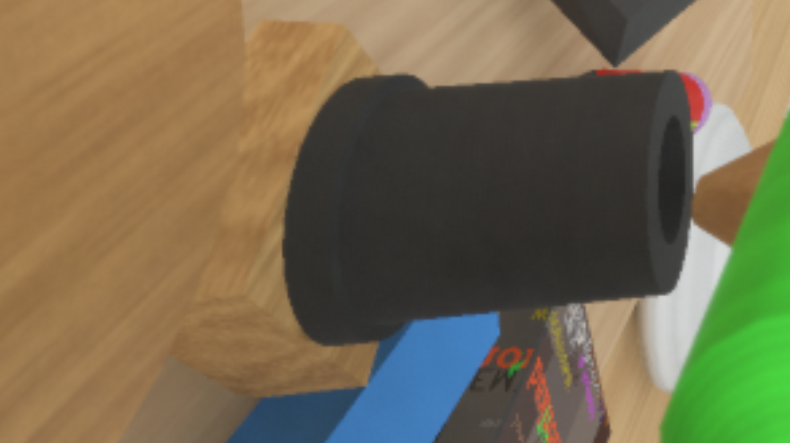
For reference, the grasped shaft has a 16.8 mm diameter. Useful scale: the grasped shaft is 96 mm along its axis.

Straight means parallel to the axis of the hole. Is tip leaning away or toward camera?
away

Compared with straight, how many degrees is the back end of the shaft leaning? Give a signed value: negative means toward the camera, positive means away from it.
-4.0°

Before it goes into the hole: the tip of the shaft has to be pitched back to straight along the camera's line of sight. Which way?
Toward the lens

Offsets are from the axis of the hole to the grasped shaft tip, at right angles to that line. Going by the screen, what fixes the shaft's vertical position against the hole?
Bring it higher

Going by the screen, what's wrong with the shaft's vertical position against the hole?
It's low

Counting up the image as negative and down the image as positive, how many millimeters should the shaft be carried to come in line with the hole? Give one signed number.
-3 mm

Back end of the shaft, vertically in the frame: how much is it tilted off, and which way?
6.2°, down

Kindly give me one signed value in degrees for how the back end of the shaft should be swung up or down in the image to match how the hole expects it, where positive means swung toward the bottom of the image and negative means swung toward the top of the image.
-6.2°

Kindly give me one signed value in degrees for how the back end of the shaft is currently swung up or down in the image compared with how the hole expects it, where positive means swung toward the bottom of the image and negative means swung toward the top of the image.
+6.2°

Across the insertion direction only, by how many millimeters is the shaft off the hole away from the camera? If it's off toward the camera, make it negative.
-14 mm

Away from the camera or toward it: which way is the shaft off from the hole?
toward
